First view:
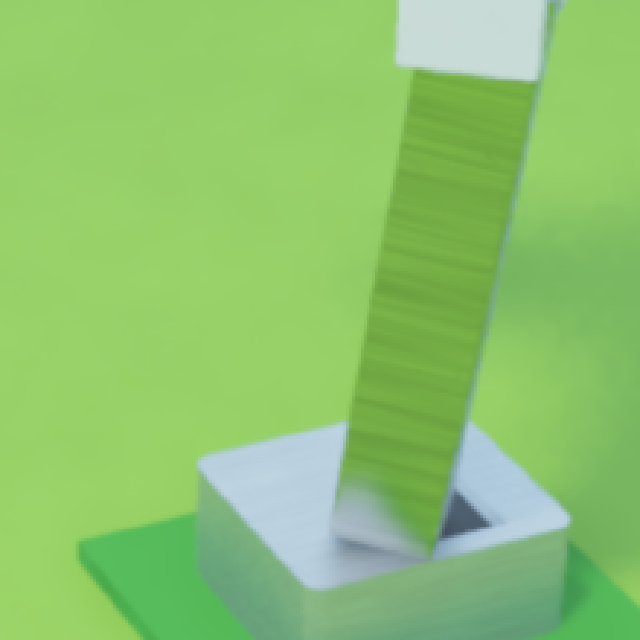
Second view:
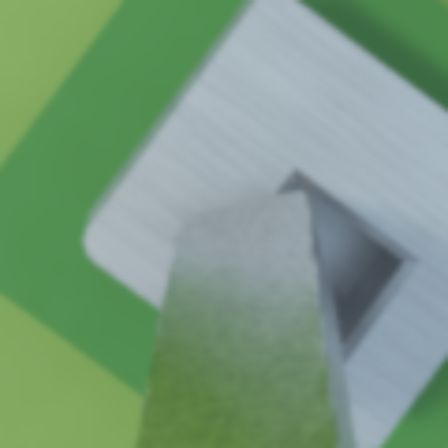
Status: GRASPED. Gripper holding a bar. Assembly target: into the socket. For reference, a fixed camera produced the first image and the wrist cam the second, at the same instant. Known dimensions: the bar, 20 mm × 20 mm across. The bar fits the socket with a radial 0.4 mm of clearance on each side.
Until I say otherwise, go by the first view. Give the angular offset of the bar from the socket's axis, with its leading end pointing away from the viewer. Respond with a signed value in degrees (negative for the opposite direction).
8

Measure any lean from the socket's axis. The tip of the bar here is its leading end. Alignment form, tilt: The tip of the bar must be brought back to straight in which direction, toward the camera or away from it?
The tip must be brought back 8° toward the camera.

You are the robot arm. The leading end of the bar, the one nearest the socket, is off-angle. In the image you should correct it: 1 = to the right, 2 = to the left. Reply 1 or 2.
1

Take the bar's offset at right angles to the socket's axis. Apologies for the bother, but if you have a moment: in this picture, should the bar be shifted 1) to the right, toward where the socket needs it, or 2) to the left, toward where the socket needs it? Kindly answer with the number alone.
1

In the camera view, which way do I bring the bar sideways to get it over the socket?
To the right

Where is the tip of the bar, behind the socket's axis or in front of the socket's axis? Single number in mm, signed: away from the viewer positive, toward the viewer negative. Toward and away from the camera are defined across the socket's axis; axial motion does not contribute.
-7.1
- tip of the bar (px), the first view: [390, 513]
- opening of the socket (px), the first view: [419, 506]
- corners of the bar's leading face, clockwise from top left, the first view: [349, 466], [453, 492], [433, 561], [326, 533]
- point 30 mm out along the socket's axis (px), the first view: [428, 365]
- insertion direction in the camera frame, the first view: [-0.02, 0.83, 0.56]
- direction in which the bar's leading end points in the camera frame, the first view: [-0.12, 0.73, 0.68]
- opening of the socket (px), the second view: [311, 277]
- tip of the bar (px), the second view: [255, 267]
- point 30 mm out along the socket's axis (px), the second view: [340, 313]
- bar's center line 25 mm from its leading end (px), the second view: [255, 324]
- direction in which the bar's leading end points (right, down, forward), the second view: [0.04, -0.18, 0.98]
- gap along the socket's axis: 2.6 mm
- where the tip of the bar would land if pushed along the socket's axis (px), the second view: [254, 264]
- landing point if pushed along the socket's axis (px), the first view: [389, 525]

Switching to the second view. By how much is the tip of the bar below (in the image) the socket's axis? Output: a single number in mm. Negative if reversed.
-2.0

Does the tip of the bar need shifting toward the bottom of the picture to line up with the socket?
yes
